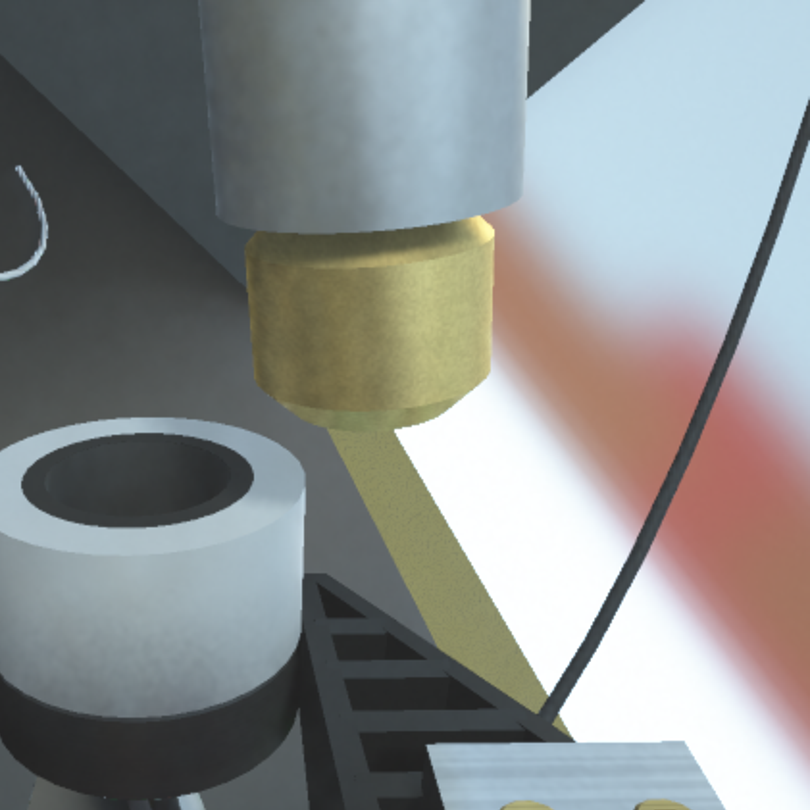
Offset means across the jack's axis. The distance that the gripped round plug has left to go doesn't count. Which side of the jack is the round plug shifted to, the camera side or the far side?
The camera side, 13.9 mm.

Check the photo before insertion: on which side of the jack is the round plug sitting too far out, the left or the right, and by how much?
The right, 18.4 mm

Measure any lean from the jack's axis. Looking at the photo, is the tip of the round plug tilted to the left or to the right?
To the right.

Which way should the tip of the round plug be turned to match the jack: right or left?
Left

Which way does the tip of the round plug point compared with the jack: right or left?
Right
